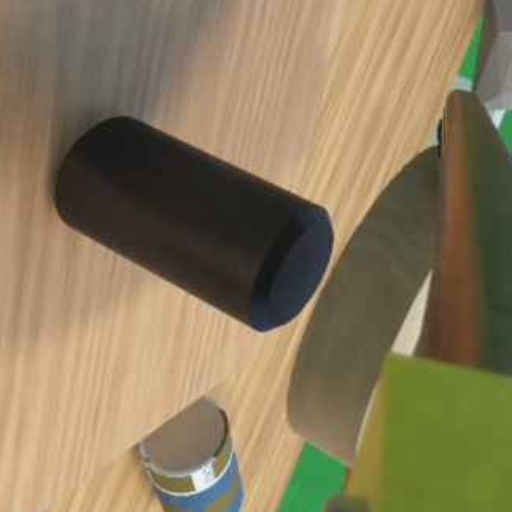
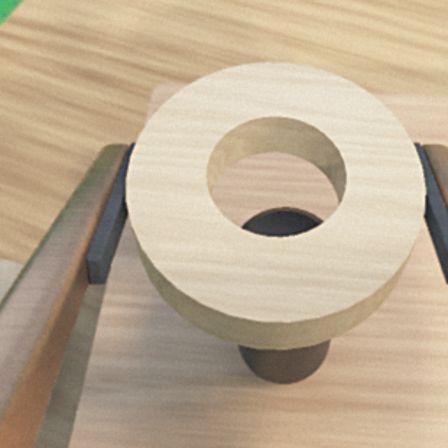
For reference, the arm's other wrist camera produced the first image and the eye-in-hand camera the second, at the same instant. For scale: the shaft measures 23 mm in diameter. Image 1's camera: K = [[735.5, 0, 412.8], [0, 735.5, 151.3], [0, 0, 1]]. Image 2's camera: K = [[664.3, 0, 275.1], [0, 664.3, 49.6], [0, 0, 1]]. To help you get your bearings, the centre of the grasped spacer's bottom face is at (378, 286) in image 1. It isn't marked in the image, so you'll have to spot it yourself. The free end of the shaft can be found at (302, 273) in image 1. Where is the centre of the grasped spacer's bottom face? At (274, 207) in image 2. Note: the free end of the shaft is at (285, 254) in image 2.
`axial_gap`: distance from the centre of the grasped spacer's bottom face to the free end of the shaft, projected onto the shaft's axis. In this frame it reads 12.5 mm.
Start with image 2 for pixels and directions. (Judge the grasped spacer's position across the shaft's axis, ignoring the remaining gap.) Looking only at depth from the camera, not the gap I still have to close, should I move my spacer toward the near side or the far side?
Toward the near side.
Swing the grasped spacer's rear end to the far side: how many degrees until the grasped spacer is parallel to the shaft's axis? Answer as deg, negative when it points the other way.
-1
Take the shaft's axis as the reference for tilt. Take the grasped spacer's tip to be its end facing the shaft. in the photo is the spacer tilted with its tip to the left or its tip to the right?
left
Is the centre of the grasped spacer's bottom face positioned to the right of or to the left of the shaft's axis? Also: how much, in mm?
2.3 mm left
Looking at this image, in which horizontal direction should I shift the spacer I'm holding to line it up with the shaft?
To the right.
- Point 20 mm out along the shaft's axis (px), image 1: (406, 327)
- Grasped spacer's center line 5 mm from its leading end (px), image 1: (405, 300)
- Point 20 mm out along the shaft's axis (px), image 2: (287, 202)
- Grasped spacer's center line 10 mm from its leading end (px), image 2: (276, 178)
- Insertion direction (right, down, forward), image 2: [0.00, 0.67, 0.74]
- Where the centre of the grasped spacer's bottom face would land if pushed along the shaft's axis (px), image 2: (274, 238)
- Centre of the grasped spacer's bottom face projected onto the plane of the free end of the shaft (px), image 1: (315, 255)
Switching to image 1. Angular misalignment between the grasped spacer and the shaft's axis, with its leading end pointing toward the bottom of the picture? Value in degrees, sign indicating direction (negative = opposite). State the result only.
-1
